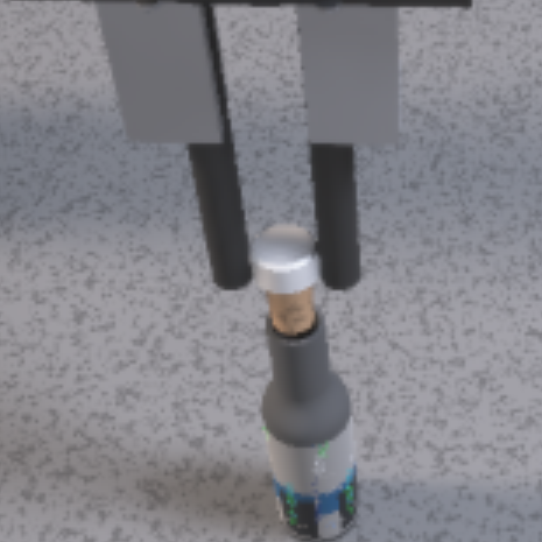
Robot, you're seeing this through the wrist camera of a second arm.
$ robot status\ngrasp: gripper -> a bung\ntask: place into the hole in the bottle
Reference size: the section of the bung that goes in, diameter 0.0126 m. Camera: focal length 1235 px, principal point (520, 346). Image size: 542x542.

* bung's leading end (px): (293, 319)
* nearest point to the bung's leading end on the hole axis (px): (293, 308)
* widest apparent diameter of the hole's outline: 49 px
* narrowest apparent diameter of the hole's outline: 37 px
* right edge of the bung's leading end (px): (313, 316)
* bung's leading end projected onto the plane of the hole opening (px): (295, 332)
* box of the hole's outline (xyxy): [270, 303, 319, 340]
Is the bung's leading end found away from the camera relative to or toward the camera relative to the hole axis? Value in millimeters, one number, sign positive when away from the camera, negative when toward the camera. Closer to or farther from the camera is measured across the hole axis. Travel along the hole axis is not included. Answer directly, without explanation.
-4
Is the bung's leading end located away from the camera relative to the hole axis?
no
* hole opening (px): (295, 321)
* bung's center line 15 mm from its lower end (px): (287, 278)
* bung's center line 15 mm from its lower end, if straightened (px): (288, 283)
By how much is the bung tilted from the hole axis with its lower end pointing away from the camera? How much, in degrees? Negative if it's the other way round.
-7
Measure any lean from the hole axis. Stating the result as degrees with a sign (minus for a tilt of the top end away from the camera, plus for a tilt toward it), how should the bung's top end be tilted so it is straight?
+7°
